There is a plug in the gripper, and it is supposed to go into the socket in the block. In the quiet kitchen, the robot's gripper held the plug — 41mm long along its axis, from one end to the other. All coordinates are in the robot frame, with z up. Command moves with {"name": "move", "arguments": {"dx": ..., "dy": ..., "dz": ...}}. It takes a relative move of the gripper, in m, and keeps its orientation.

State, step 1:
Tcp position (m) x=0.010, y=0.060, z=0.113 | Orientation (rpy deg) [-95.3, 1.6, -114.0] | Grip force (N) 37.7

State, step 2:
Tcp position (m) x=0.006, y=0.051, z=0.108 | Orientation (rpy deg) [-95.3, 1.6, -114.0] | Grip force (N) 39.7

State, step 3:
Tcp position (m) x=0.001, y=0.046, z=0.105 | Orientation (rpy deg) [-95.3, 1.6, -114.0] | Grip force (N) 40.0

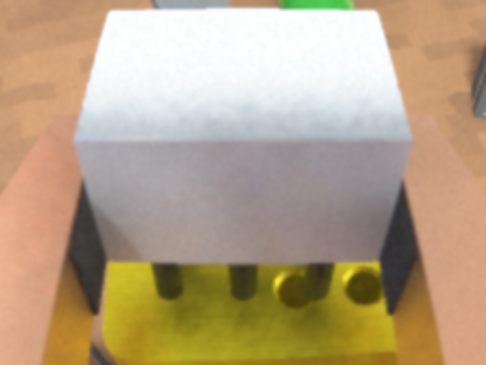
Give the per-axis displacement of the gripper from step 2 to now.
x=-0.005, y=-0.005, z=-0.003
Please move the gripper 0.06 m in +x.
{"name": "move", "arguments": {"dx": 0.060, "dy": 0.000, "dz": 0.000}}
